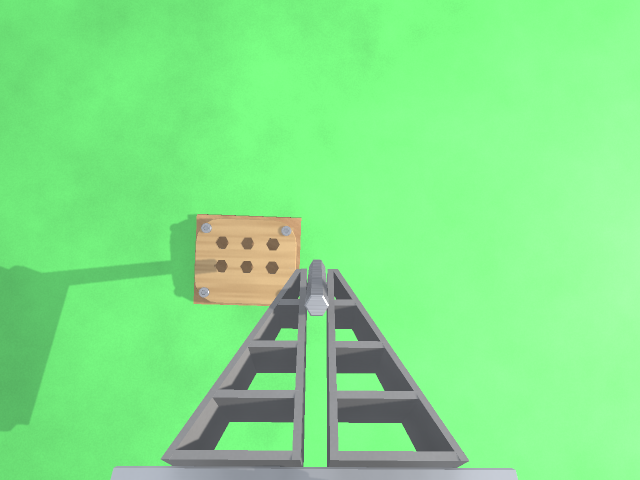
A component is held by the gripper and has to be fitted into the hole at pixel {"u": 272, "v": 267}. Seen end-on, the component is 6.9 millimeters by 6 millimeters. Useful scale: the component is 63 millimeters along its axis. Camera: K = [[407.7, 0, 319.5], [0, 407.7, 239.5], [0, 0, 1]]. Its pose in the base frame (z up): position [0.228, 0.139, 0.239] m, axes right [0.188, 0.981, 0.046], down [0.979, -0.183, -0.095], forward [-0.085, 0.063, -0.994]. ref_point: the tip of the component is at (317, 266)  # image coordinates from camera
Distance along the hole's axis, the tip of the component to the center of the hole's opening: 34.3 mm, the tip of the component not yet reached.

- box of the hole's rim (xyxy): [265, 261, 278, 273]
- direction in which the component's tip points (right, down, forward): [-0.01, -0.11, 0.99]
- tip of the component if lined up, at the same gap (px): (266, 272)
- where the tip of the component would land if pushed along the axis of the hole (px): (314, 262)
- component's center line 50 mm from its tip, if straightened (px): (323, 274)
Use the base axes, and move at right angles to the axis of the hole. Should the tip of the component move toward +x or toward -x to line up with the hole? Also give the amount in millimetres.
-x, 2 mm
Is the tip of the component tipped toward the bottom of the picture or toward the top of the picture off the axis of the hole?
up
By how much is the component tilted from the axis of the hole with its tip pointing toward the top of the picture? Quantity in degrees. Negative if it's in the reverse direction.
7.0
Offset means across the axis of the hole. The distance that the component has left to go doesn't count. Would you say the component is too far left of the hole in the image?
No
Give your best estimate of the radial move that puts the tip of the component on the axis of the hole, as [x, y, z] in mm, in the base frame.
[-1.7, -22.1, -0.3]
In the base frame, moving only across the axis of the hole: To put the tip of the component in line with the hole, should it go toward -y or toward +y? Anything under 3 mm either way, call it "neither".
-y
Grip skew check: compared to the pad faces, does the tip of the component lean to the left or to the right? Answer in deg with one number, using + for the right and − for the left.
0.0
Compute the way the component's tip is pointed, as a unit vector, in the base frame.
[-0.19, 0.08, -0.98]
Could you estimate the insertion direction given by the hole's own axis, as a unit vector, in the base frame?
[-0.08, 0.02, -1.00]
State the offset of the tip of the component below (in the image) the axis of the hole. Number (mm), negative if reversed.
-2
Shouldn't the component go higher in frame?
No
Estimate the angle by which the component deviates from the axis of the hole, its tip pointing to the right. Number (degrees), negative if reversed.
2.2
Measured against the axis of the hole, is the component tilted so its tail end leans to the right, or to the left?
left
